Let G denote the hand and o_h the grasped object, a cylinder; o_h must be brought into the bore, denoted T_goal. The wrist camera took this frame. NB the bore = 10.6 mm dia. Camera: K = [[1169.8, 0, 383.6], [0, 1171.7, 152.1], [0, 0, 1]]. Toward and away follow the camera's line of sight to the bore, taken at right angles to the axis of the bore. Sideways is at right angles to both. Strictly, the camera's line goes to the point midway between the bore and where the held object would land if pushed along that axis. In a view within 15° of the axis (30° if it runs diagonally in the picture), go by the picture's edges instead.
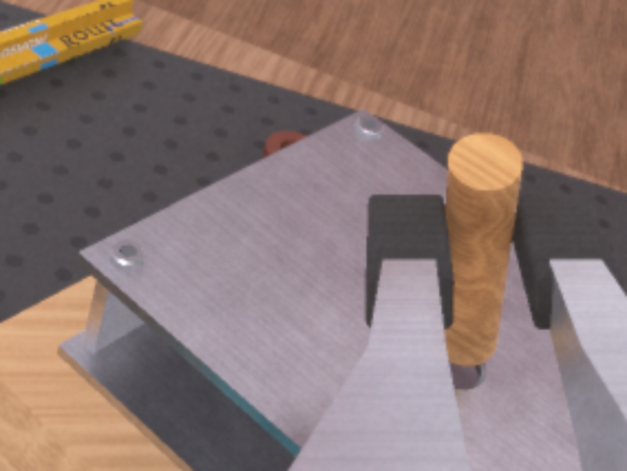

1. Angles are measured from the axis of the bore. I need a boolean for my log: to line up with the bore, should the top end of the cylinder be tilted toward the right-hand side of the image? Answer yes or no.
yes

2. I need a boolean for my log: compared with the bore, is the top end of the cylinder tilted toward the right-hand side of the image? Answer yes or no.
no

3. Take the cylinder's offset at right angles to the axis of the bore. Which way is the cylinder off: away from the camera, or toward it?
away

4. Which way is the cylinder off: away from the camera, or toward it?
away

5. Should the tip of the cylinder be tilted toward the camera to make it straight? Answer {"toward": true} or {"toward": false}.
{"toward": true}

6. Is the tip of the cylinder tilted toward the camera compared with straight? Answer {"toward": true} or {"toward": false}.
{"toward": false}

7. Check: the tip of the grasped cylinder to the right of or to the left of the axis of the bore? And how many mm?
0.4 mm right
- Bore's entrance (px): (452, 361)
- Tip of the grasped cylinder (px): (466, 339)
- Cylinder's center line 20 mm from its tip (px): (473, 272)
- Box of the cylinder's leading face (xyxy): [436, 313, 497, 366]
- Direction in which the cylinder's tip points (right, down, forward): [0.00, 0.64, 0.77]
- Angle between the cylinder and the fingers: 60°
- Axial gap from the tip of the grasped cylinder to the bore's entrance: 3.1 mm
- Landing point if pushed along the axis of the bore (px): (460, 351)
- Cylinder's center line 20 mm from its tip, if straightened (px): (510, 254)
